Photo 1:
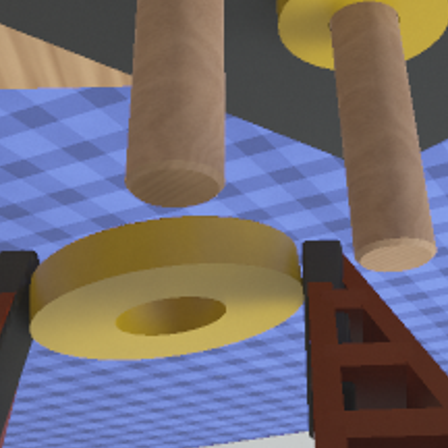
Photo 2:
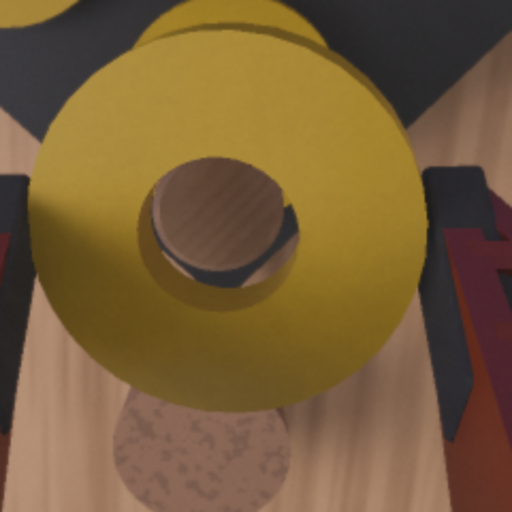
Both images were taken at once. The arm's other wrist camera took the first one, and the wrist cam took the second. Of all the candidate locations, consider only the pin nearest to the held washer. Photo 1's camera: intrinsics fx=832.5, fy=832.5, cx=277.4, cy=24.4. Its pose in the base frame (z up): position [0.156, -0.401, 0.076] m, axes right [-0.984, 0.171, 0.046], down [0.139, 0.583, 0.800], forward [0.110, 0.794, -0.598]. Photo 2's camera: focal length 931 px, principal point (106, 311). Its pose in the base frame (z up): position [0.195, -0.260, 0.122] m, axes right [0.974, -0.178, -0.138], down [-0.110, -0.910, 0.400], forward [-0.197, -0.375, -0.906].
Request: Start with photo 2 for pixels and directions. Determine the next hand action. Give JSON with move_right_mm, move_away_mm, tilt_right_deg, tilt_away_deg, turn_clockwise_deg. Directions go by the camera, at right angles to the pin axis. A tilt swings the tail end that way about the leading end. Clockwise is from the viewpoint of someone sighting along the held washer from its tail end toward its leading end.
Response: {"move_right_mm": -0.9, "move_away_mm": 3.2, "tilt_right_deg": 6, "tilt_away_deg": 0, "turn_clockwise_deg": 0}

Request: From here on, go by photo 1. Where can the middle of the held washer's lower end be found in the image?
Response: (167, 272)

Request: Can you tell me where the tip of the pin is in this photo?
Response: (175, 189)

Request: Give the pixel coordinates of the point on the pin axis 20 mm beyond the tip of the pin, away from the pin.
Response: (171, 326)

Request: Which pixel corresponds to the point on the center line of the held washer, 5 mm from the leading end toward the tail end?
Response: (170, 306)

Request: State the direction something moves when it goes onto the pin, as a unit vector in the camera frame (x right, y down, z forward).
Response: [-0.05, -0.80, 0.60]

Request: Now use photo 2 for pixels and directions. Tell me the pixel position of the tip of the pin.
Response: (217, 212)

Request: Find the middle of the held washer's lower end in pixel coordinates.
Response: (225, 216)

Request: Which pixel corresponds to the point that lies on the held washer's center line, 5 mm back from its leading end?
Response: (218, 232)

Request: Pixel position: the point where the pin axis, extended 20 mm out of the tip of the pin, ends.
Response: (210, 277)

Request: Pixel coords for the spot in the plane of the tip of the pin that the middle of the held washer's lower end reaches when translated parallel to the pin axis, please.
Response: (227, 185)

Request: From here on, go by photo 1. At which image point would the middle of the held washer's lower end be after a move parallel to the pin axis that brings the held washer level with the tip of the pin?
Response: (170, 198)
